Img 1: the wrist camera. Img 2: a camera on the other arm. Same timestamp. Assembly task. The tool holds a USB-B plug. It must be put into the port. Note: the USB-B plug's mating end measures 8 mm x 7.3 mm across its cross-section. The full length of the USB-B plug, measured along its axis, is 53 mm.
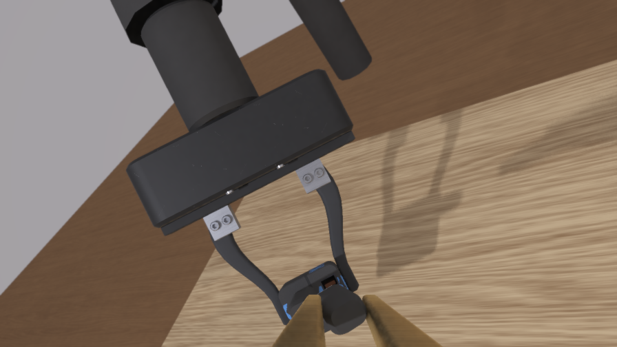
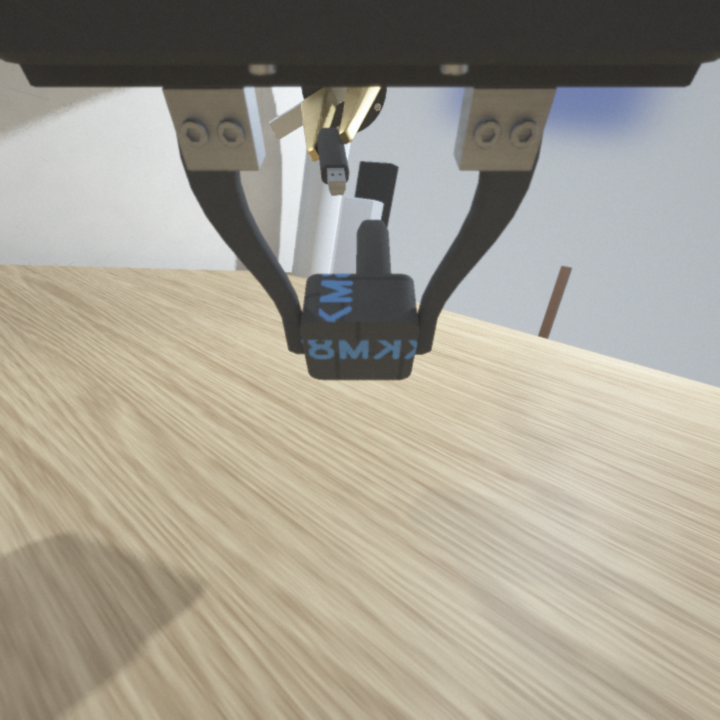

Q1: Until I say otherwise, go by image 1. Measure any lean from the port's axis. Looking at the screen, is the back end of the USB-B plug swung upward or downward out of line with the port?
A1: upward

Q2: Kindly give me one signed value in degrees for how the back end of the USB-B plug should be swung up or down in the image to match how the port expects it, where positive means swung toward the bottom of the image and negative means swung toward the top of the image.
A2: +3°

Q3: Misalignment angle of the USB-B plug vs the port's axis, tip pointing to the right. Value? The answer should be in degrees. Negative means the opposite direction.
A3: -6

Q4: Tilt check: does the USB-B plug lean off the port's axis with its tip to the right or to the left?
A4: Left

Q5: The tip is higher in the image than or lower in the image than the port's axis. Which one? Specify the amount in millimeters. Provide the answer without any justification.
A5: Higher, 3.2 mm

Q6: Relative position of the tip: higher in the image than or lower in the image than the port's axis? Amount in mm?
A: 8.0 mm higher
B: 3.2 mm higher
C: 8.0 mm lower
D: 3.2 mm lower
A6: B

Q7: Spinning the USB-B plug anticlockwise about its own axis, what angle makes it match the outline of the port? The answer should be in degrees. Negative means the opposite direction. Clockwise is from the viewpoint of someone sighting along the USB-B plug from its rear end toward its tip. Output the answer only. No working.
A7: -3
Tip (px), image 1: [328, 297]
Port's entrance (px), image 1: [330, 284]
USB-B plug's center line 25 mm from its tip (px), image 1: [336, 304]
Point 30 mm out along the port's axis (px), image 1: [331, 292]
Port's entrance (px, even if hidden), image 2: [329, 294]
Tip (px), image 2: [337, 188]
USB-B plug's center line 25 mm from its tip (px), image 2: [333, 161]
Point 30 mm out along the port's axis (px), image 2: [333, 244]
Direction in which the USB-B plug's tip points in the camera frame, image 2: [0.12, 0.80, -0.58]
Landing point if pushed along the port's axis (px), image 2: [330, 287]
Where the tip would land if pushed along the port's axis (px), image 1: [326, 278]
